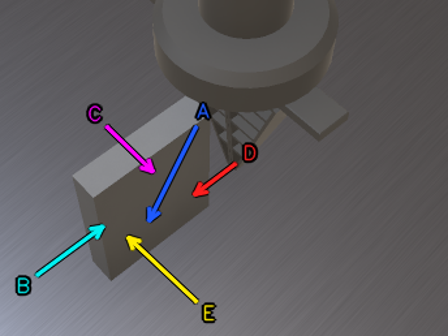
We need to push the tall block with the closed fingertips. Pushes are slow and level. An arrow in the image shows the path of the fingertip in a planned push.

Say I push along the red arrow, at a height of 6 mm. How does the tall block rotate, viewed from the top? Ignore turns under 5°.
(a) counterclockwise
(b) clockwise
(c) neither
c
